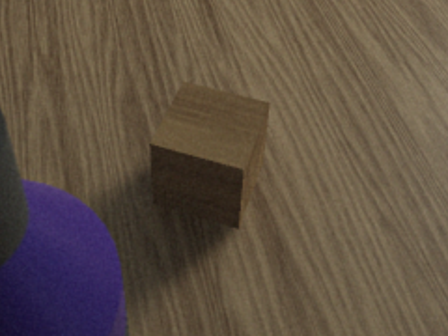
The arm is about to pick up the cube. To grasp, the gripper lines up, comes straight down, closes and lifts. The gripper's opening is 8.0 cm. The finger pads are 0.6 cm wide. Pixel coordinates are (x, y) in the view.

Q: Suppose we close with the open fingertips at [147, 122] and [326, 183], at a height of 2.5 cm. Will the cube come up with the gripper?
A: Yes
